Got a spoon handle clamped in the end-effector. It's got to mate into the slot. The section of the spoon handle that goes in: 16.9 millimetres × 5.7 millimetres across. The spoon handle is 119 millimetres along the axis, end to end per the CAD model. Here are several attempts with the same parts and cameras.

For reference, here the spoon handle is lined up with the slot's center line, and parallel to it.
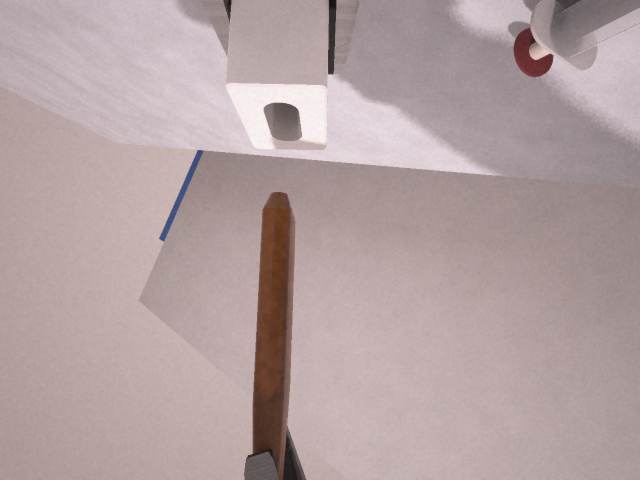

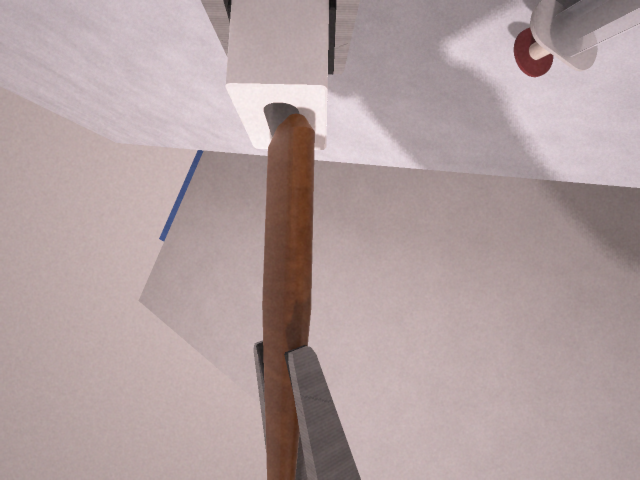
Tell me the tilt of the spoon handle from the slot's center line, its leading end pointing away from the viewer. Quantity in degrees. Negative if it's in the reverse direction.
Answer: -3
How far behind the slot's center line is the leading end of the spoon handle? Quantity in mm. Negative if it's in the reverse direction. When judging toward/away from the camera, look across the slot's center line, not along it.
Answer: -1
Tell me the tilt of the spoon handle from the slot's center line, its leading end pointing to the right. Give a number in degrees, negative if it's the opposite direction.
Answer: -1
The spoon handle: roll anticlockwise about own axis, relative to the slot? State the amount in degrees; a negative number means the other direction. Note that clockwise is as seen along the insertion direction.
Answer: -28
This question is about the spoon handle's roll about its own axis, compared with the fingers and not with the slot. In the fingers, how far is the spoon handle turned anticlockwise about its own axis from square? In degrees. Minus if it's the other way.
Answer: 0

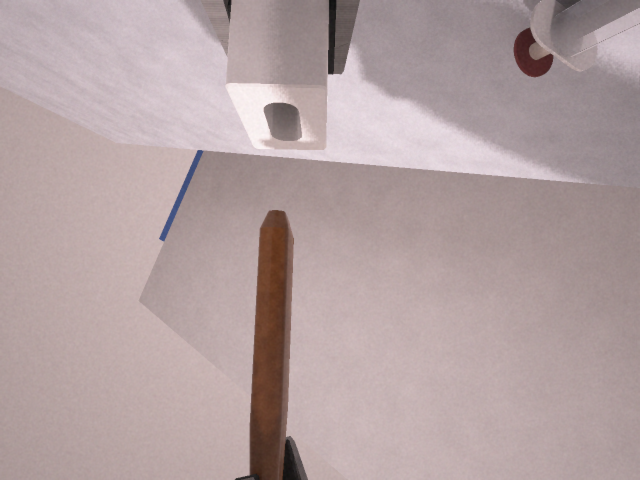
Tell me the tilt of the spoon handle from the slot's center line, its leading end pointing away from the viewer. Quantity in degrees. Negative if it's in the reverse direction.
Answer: 0
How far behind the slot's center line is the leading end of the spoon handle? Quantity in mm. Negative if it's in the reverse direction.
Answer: -1
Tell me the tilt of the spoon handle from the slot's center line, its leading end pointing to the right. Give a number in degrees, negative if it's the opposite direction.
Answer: 0
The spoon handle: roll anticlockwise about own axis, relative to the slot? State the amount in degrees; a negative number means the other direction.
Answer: 0

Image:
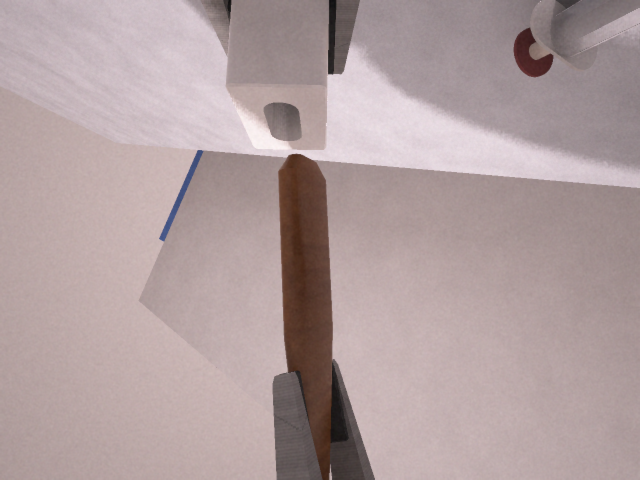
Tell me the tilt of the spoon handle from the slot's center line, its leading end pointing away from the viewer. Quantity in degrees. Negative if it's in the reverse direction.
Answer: -4
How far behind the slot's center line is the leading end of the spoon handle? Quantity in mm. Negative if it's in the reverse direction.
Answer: +5
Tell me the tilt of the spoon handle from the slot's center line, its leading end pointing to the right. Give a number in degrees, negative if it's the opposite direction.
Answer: -4
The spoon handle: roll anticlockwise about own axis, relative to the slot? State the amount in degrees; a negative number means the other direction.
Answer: +25
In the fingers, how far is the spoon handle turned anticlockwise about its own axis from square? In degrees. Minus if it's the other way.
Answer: 0

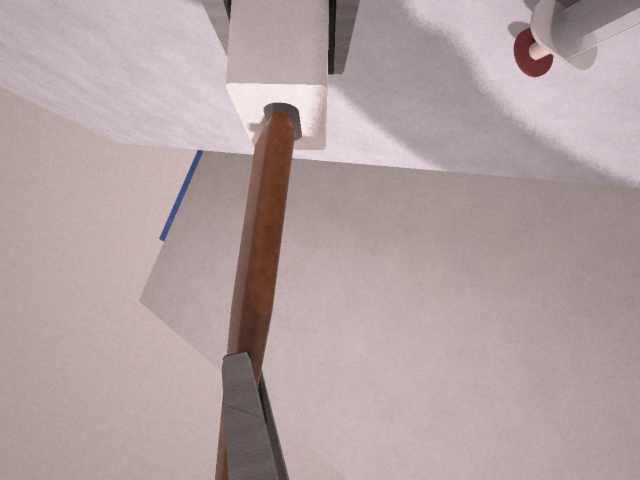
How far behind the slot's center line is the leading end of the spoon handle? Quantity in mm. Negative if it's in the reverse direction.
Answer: -2
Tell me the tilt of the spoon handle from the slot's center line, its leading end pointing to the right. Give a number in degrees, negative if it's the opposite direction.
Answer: +5
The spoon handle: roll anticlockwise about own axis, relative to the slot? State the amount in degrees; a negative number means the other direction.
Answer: -23
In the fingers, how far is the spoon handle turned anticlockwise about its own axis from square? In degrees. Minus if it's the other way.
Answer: -15

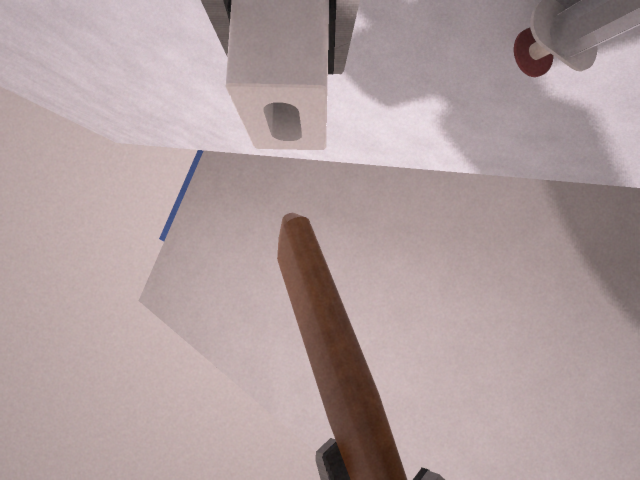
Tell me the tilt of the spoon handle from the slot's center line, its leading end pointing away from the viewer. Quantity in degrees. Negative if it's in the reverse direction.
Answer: +27
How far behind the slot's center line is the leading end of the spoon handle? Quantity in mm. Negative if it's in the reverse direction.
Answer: +5
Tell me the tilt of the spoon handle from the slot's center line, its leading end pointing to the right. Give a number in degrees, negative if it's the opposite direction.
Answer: -17
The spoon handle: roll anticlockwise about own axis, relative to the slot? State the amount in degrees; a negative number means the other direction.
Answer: -17

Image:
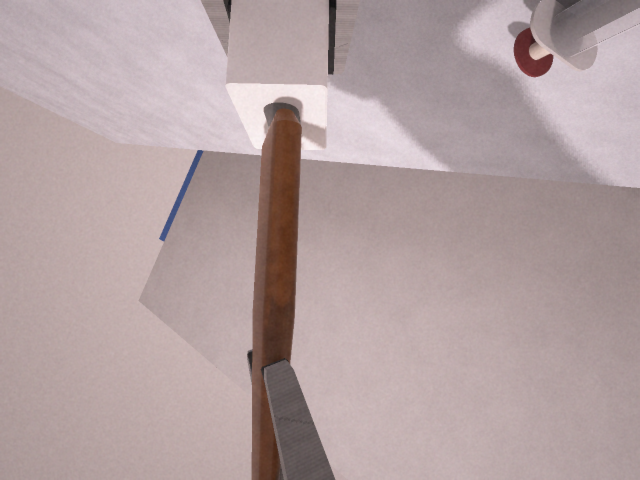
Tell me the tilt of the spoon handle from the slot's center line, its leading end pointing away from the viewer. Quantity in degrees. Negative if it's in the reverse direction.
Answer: 0
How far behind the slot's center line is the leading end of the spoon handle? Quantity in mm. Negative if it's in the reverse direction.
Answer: -5
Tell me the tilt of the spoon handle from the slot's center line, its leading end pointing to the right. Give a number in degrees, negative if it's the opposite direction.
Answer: 0
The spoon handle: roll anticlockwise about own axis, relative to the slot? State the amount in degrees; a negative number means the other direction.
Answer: -19
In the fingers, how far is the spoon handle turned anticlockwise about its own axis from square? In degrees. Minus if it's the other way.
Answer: 0
